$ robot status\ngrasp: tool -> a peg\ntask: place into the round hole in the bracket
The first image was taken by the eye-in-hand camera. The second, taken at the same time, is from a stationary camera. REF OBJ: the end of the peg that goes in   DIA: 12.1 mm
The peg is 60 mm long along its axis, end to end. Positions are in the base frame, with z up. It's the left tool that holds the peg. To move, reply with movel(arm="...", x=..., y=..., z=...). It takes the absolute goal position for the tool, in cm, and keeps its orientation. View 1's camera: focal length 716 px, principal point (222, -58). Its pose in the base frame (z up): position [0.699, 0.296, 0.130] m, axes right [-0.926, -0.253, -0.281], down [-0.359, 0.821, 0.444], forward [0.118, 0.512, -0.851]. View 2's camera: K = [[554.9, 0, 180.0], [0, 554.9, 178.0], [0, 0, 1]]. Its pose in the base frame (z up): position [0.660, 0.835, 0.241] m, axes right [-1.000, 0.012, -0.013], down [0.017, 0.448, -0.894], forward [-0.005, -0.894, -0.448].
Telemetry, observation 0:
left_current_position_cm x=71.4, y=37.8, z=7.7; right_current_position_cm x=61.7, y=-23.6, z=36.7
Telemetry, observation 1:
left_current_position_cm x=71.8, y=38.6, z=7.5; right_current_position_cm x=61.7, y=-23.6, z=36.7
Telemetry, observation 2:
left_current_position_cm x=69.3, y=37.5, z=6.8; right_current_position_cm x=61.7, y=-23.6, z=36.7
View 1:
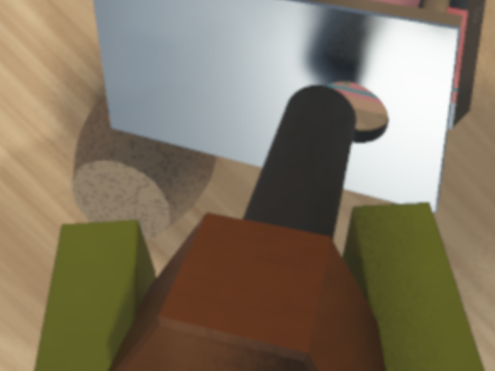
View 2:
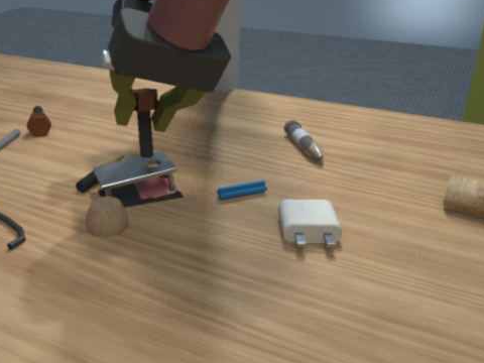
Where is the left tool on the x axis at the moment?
69.3 cm
